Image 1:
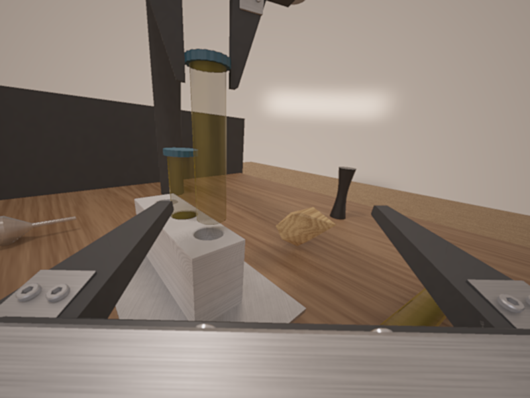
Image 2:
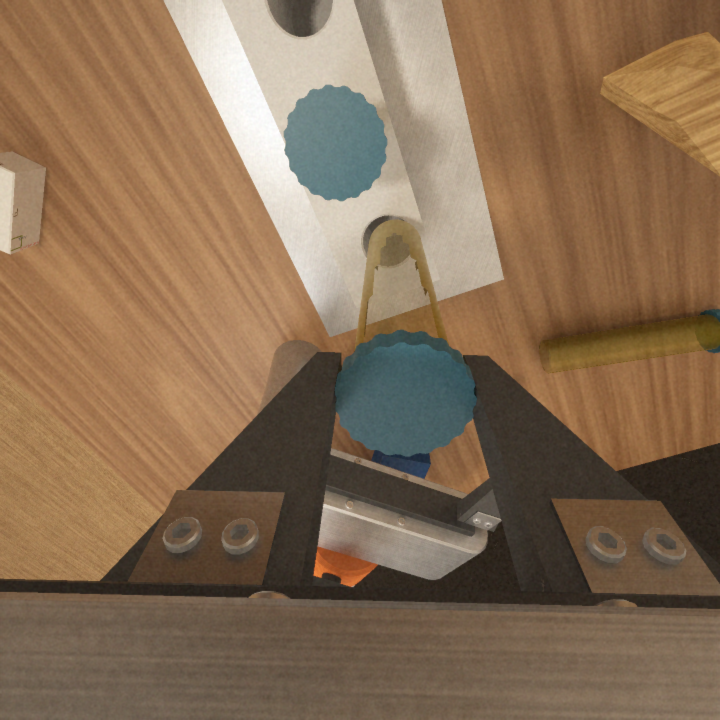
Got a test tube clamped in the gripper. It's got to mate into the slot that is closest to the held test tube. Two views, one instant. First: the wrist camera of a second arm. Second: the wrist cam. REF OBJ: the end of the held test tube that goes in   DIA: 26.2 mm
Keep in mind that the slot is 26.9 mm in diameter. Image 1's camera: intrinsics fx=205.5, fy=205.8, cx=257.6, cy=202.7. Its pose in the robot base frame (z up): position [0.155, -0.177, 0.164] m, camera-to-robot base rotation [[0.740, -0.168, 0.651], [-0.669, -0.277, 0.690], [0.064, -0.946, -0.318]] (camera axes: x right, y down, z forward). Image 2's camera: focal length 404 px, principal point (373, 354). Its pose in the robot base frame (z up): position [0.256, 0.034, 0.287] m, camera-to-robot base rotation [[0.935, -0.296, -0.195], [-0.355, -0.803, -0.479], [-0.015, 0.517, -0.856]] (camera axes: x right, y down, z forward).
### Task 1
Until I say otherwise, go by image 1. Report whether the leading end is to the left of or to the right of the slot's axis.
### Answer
Right

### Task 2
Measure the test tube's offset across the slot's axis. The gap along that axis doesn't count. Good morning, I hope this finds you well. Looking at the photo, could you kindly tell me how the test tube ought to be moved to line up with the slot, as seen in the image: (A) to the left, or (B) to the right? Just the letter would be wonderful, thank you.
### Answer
A

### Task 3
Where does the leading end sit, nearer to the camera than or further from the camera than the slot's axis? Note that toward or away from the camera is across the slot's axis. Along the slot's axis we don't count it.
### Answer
Further

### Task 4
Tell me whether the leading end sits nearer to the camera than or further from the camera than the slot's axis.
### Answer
Further
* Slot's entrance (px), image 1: (208, 232)
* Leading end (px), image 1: (211, 219)
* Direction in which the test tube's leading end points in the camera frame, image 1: [-0.05, 0.95, 0.32]
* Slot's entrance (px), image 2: (388, 242)
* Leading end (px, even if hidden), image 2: (395, 246)
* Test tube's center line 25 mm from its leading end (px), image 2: (396, 262)
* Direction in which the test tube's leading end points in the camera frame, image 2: [0.03, -0.52, 0.86]
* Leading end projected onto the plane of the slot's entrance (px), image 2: (394, 239)
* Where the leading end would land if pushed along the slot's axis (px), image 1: (211, 231)

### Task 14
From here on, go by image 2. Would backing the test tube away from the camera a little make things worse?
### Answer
No

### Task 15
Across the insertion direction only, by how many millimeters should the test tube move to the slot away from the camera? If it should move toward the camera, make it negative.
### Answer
+1 mm

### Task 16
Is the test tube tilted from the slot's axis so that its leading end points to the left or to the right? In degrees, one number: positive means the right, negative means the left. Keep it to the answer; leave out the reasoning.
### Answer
0.8

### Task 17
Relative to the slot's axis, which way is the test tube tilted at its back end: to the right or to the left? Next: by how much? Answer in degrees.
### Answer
0.8° left
